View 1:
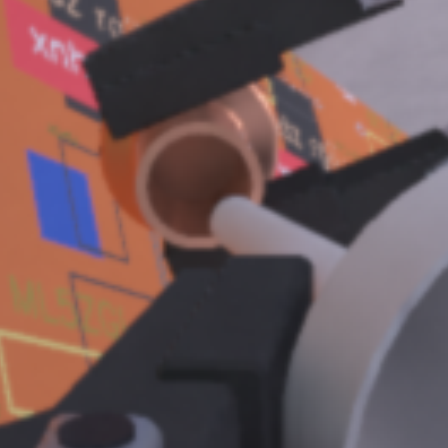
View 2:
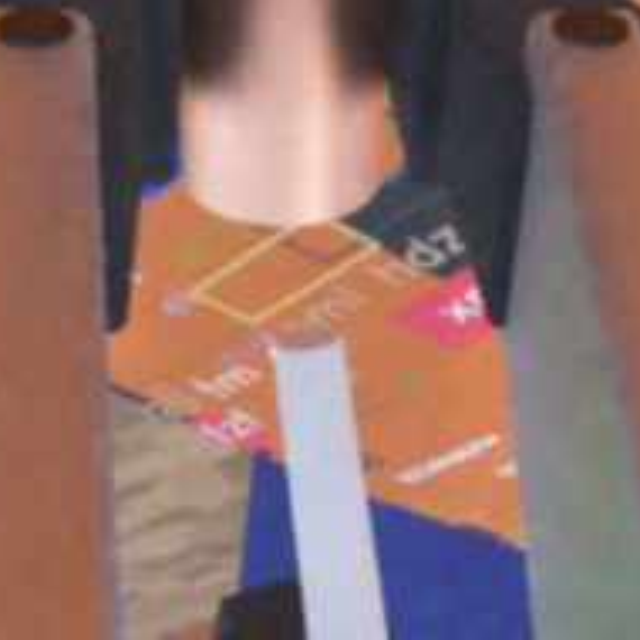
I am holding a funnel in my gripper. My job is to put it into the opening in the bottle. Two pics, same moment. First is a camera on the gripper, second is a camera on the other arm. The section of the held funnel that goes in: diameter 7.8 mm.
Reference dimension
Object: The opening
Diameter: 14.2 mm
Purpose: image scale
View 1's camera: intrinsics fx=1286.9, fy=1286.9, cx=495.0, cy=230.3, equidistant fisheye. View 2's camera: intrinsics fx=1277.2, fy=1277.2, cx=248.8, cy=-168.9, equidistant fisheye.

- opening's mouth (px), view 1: (199, 186)
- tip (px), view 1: (234, 222)
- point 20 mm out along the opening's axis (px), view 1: (208, 217)
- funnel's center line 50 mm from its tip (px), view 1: (444, 351)
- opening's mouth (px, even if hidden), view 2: (280, 175)
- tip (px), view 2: (306, 338)
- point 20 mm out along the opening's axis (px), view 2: (275, 355)
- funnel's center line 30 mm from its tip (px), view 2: (343, 603)
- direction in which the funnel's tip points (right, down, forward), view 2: [-0.13, -0.99, 0.01]
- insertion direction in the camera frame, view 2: [0.01, -0.97, -0.24]
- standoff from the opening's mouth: 16 mm
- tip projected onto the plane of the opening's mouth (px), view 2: (312, 189)
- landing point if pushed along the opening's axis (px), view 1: (225, 196)

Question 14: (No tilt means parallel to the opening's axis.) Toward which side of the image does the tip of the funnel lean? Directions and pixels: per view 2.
Left

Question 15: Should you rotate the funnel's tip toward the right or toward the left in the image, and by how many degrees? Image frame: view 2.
Toward the right, 9.1°

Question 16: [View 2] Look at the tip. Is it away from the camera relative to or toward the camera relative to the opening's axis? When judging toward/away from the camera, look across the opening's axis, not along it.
toward

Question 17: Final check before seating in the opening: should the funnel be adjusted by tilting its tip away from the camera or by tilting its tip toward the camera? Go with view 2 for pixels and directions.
It should be adjusted by tilting its tip 14.4° toward the camera.

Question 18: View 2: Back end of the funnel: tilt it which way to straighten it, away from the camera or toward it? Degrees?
Away from the camera, 14.4°
